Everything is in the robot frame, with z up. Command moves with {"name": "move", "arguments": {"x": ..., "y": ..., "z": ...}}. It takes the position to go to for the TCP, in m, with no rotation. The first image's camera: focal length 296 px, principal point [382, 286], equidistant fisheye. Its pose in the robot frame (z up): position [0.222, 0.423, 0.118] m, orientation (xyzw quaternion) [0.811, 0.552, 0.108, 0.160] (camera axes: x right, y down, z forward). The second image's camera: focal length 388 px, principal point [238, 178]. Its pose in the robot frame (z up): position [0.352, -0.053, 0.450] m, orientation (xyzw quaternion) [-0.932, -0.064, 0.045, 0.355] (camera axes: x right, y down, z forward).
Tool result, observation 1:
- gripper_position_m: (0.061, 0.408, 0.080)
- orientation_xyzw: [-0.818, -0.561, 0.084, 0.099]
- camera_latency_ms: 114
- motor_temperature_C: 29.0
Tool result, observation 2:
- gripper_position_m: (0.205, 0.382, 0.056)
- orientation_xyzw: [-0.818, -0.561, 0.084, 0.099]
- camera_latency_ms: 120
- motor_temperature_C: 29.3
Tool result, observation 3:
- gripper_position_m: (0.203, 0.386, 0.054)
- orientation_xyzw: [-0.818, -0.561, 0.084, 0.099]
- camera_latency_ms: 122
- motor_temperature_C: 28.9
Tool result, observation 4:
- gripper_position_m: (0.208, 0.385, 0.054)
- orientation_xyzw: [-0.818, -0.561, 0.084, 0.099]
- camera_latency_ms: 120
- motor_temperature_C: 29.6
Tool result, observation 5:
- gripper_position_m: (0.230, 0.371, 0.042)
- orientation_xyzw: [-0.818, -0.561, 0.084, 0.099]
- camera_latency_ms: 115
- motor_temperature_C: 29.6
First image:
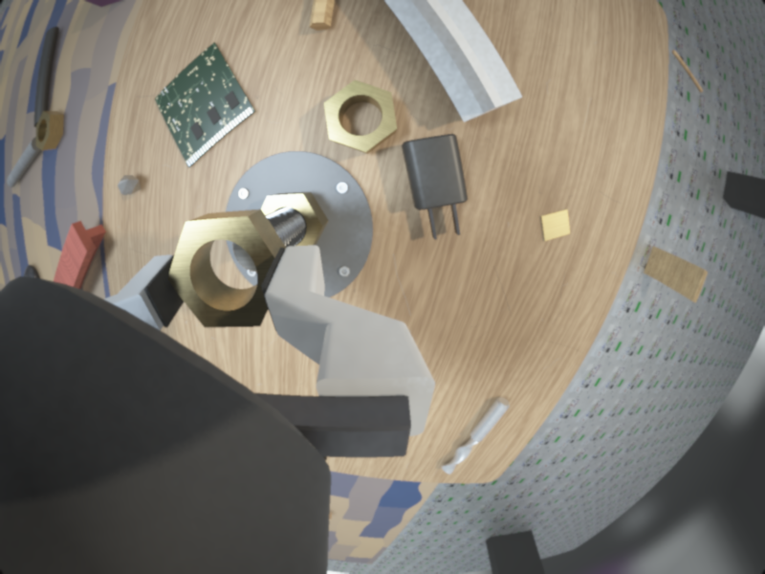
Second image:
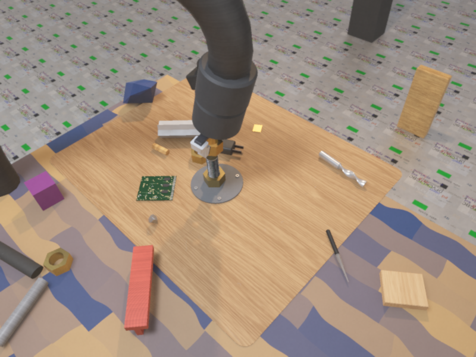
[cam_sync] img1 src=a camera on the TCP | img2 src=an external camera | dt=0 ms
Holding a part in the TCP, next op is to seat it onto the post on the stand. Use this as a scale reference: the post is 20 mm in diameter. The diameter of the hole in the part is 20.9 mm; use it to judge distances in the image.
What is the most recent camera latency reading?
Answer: 115 ms
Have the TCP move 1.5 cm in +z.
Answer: {"name": "move", "arguments": {"x": 0.230, "y": 0.371, "z": 0.057}}
